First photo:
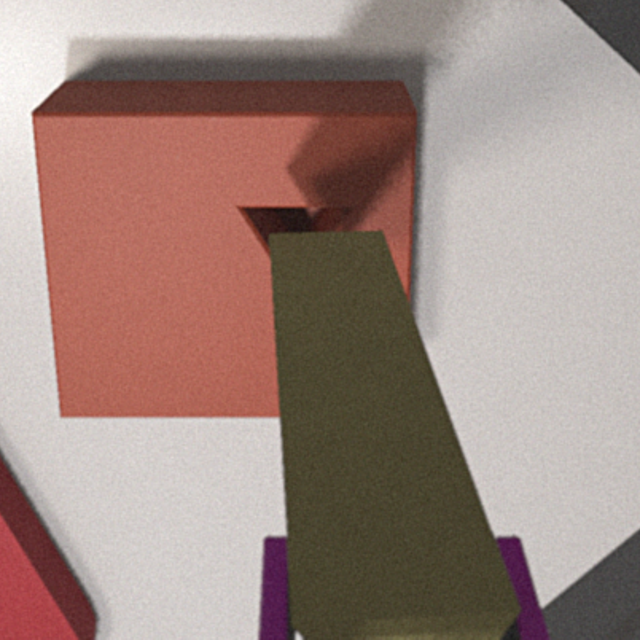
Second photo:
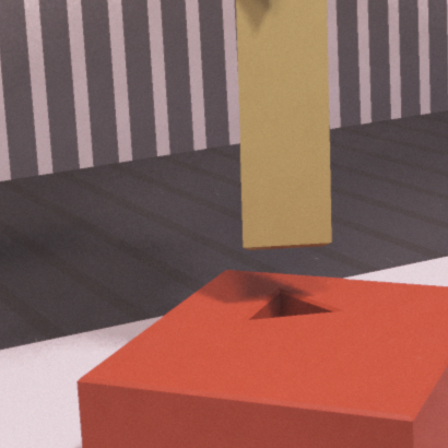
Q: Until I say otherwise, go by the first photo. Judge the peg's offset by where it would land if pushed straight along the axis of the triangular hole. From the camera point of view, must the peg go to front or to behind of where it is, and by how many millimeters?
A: To behind, 3.2 mm
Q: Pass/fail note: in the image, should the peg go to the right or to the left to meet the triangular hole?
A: To the left
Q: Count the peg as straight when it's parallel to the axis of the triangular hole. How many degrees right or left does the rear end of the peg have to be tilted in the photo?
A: 4° left.
